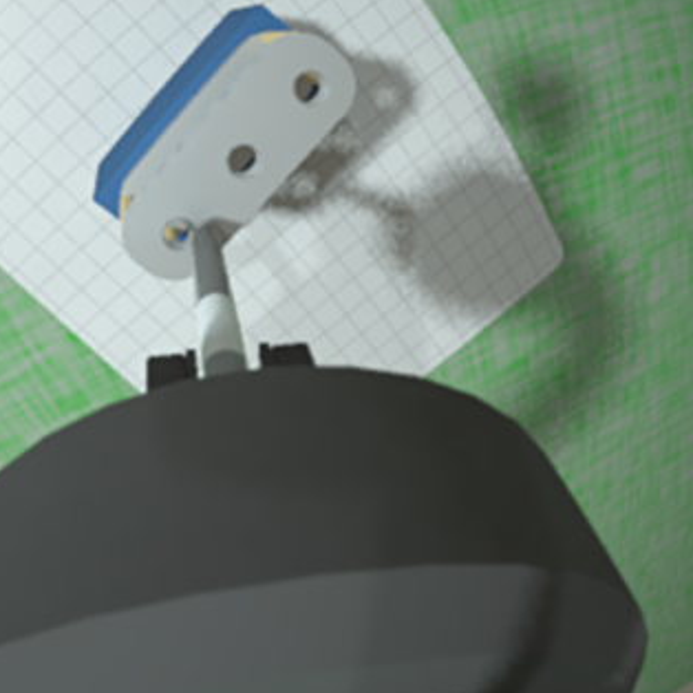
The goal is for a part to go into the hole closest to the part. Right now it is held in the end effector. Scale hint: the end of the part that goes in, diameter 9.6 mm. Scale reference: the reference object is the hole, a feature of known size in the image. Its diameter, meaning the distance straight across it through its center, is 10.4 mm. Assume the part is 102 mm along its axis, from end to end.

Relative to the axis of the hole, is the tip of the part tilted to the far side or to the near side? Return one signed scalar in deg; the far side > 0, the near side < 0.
-2
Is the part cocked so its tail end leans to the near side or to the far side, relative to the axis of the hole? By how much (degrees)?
Far side, 2°
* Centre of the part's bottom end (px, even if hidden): (203, 235)
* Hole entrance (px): (180, 234)
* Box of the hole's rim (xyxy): [164, 219, 196, 249]
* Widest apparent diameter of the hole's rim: 32 px
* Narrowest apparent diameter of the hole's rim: 30 px
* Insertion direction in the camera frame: [-0.09, -0.49, 0.86]
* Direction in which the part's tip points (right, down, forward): [-0.03, -0.54, 0.84]
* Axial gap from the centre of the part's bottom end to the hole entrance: 0.7 cm
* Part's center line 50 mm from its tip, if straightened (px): (229, 300)
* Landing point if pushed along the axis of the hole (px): (200, 228)
